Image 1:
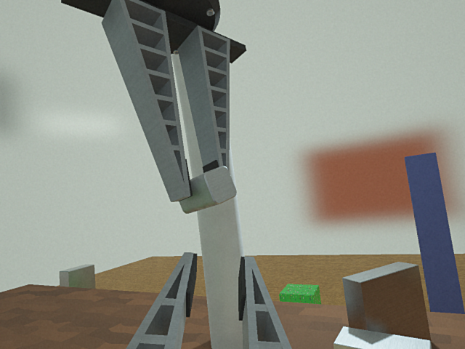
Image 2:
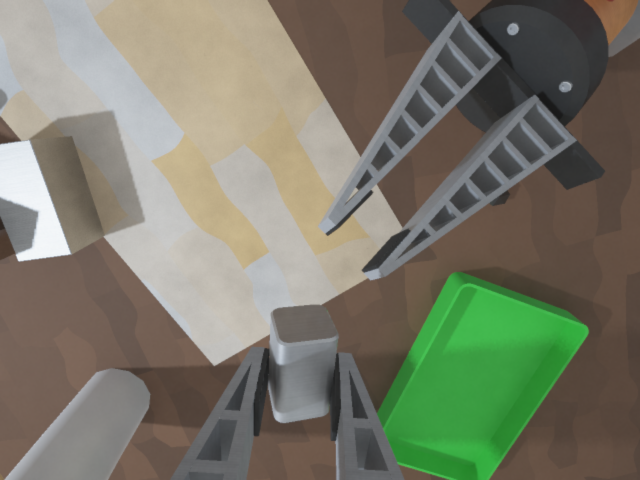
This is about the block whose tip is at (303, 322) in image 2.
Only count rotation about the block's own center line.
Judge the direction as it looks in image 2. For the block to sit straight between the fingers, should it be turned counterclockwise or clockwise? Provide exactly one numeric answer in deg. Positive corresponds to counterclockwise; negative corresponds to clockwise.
-16
